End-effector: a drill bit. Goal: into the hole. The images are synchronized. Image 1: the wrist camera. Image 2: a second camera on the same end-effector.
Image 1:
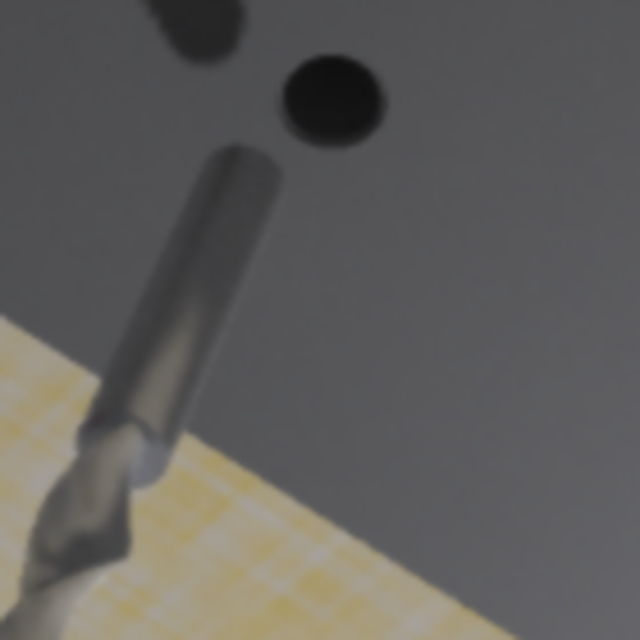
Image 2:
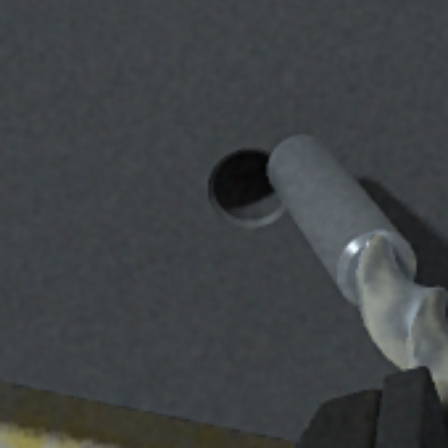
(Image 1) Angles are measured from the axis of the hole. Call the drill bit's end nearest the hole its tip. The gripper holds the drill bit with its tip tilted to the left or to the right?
The tip is tilted to the right.

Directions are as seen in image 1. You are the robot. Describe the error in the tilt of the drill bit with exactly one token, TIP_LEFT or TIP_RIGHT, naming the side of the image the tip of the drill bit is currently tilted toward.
TIP_RIGHT

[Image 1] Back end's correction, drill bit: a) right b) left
a

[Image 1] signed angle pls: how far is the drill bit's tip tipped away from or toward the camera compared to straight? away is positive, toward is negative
-3°

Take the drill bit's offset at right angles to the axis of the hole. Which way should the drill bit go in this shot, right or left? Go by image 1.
It should go right.

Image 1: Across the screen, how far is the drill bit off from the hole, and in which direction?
4.5 mm to the left

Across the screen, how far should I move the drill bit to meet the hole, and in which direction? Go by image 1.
4.5 mm to the right

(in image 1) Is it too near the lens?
No

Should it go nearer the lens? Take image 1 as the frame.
Yes

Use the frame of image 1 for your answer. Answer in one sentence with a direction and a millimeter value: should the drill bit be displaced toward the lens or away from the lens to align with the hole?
It should be displaced 2.4 mm toward the lens.
